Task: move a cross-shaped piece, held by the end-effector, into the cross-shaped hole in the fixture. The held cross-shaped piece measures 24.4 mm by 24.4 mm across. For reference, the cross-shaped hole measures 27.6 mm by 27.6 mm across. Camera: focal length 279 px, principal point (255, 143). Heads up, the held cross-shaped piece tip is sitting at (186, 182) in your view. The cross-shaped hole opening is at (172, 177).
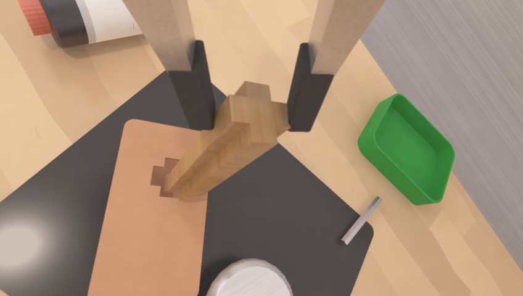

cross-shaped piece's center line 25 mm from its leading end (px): (197, 172)
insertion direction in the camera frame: [-0.40, 0.31, 0.86]
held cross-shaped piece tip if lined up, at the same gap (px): (174, 175)
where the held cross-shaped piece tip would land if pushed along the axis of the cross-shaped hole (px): (184, 185)
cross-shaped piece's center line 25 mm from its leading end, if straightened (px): (194, 175)
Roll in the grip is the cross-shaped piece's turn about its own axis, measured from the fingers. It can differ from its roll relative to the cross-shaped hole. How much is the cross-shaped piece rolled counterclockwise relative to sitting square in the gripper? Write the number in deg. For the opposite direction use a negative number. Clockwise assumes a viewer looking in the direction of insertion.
+8
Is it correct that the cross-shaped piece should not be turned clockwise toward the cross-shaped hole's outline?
No
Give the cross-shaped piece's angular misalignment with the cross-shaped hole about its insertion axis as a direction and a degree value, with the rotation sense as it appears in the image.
anticlockwise 8 deg
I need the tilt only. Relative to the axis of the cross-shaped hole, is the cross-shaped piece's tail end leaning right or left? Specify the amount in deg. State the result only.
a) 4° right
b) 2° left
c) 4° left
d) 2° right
a
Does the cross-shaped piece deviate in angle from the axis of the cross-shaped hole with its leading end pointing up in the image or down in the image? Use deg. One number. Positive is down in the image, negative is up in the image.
+3
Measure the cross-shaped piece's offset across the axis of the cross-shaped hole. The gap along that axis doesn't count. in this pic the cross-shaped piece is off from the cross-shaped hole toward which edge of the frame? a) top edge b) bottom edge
b
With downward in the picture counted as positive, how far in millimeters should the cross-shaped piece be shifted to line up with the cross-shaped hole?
-4.6 mm
